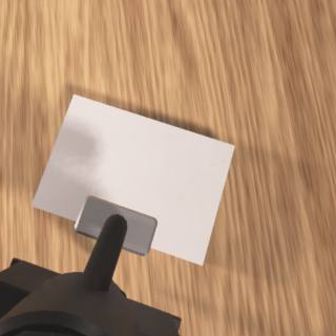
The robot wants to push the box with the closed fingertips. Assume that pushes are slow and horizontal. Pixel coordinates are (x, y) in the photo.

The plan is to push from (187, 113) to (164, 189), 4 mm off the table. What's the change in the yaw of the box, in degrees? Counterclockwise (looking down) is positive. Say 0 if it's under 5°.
-23

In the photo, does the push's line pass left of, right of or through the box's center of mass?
Right of it

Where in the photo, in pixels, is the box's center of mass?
(134, 176)

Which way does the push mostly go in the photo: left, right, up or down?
down
